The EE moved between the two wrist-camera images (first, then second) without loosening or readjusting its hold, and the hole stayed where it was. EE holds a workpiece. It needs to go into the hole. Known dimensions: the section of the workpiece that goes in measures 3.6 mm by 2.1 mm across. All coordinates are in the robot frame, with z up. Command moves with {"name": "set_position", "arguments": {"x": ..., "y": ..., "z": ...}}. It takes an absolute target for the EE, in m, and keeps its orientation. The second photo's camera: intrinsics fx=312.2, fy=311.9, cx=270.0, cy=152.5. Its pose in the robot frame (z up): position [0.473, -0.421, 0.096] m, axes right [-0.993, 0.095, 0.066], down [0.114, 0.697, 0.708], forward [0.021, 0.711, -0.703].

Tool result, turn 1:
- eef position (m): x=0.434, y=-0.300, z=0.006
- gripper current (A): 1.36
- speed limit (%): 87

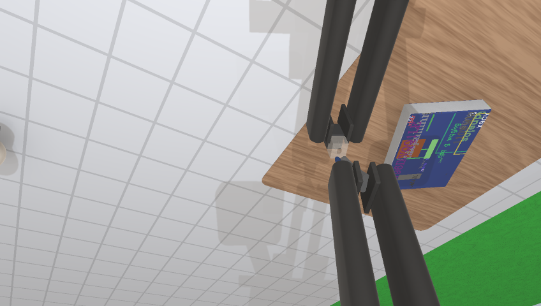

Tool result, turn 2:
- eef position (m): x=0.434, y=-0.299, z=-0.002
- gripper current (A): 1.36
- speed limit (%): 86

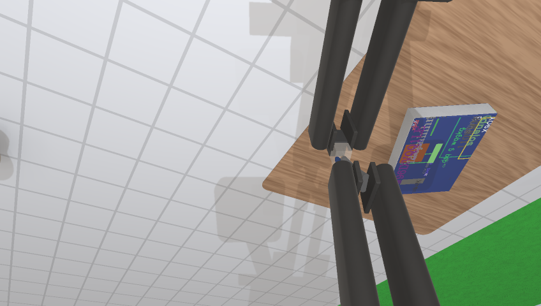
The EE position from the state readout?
x=0.434, y=-0.299, z=-0.002

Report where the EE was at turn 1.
x=0.434, y=-0.300, z=0.006
